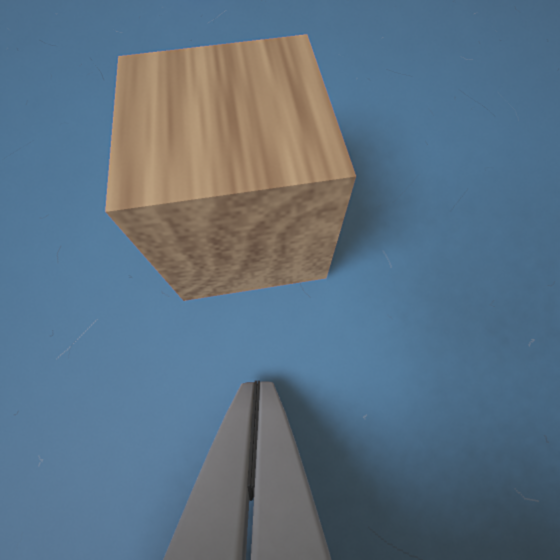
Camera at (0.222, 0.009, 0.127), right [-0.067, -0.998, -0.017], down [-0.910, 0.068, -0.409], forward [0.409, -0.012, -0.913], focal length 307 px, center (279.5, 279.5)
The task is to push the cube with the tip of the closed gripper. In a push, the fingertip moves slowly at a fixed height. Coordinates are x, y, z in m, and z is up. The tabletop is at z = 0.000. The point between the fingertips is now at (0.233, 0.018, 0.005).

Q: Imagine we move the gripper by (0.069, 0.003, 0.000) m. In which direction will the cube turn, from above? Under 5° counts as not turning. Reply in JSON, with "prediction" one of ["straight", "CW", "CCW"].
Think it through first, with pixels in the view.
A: The push goes from (258, 387) to (246, 232).
In the view, it goes mostly up.
The center of mass is at (237, 183). Projected to the push's height, it's at (245, 223).
The push's line passes through the center of mass.
Pushing up, through the center of mass, slides it with almost no turn.
Answer: {"prediction": "straight"}
